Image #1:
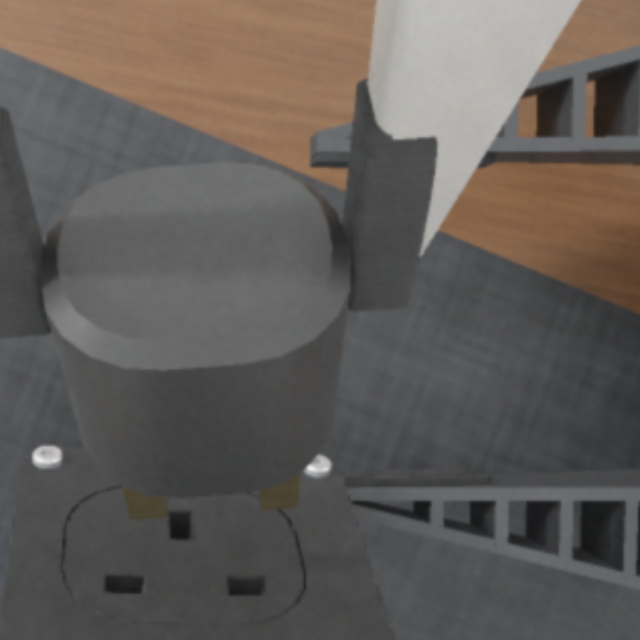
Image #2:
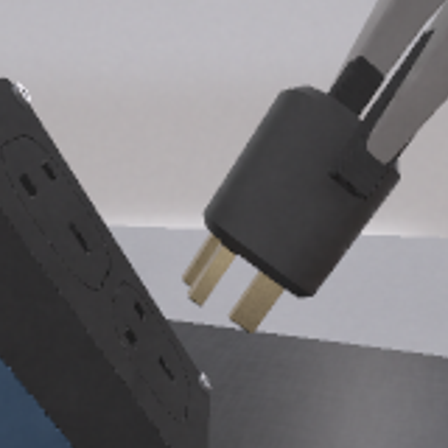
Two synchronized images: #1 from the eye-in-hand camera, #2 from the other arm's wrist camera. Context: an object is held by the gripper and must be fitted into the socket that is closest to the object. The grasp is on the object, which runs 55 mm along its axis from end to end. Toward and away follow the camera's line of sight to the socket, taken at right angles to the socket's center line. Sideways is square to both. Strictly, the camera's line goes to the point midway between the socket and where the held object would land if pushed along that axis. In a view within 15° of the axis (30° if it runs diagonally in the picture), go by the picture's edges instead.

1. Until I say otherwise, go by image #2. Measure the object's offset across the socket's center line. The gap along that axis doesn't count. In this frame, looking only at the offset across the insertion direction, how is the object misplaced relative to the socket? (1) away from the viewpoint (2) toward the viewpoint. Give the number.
2
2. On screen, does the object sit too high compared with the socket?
Yes
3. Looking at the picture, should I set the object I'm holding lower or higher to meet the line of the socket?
lower
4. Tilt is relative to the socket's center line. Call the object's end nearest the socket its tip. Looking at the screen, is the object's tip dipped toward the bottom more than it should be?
Yes
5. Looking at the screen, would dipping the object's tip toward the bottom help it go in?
No
